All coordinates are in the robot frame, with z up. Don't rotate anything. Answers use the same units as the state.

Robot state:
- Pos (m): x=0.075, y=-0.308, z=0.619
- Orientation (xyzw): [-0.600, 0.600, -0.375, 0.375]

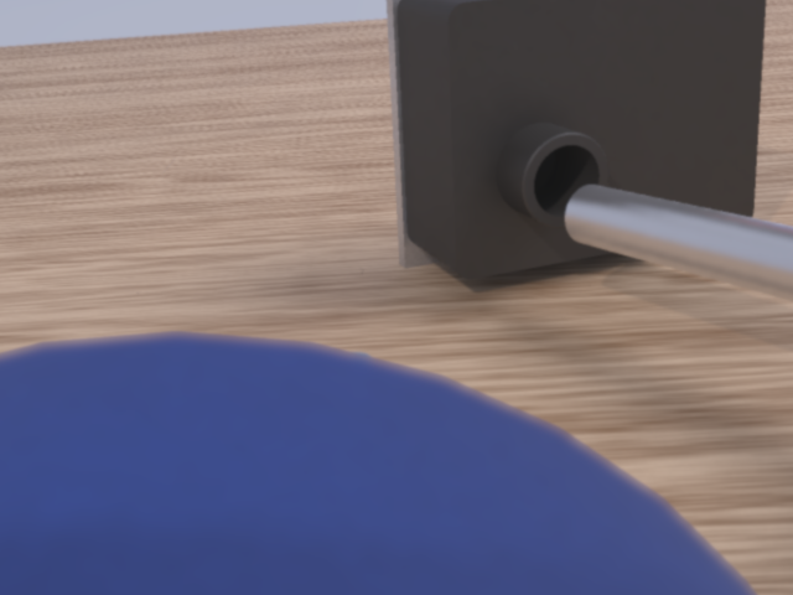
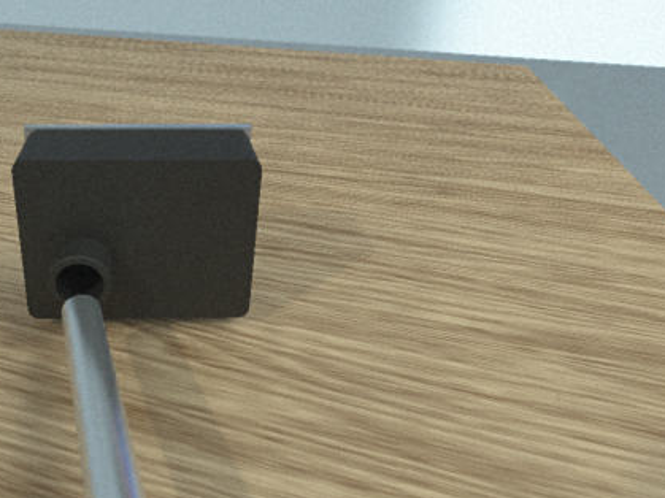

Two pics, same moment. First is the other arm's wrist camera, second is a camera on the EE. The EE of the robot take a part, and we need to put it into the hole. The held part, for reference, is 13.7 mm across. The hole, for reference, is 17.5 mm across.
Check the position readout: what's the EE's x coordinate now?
0.075
